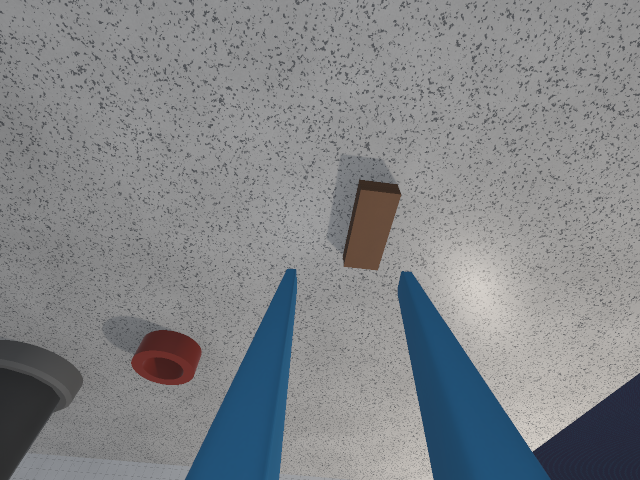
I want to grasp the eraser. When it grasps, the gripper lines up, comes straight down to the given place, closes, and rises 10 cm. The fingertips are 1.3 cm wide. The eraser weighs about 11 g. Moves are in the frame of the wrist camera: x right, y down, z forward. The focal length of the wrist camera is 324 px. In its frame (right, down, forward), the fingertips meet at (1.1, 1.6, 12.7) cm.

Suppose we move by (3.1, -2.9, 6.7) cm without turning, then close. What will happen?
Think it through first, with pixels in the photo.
Open fingertips: (356, 217) and (422, 218)
Their height above the table: -0.1 cm
Way in: a finger hits the eraser at (357, 221).
Answer: A finger hits the eraser on the way in.

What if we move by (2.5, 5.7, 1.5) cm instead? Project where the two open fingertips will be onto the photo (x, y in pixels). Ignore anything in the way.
(355, 404) and (447, 407)

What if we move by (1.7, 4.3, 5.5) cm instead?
(333, 344) and (404, 346)

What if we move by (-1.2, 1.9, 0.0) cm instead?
(266, 328) and (368, 330)

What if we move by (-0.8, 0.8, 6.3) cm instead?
(290, 279) and (359, 280)

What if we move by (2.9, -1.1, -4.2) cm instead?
(396, 256) and (550, 259)

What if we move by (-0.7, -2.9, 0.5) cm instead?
(279, 206) and (378, 208)

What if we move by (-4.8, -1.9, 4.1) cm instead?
(210, 232) and (287, 234)
